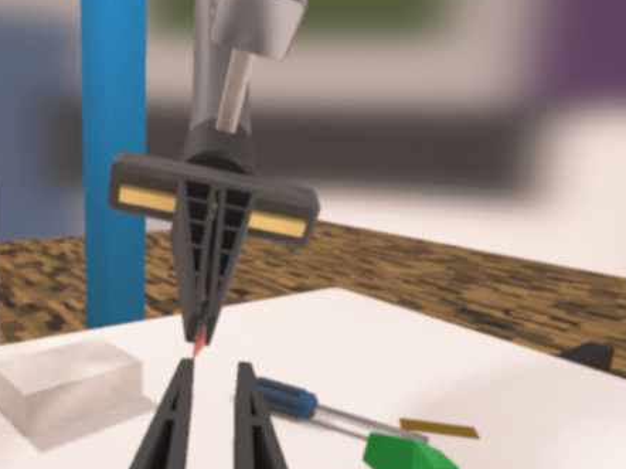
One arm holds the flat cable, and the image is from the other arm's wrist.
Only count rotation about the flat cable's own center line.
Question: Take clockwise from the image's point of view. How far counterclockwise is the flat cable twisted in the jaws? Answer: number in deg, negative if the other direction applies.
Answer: -20

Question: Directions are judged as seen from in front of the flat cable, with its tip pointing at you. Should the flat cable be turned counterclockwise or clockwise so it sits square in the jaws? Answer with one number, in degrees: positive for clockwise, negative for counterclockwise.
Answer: -20

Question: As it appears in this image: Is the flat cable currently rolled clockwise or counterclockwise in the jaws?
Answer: clockwise

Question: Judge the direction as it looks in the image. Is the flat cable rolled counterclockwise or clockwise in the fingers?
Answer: clockwise
